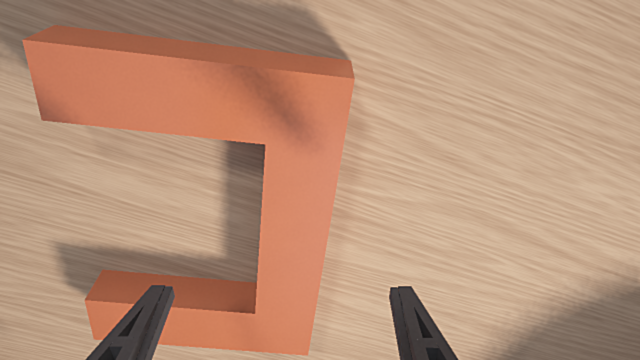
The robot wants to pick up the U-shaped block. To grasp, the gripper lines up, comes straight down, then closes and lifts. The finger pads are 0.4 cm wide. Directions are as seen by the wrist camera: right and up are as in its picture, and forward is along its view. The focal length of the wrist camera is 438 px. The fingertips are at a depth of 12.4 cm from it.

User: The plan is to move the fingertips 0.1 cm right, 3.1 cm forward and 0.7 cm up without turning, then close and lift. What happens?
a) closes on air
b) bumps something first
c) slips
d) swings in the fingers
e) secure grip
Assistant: a
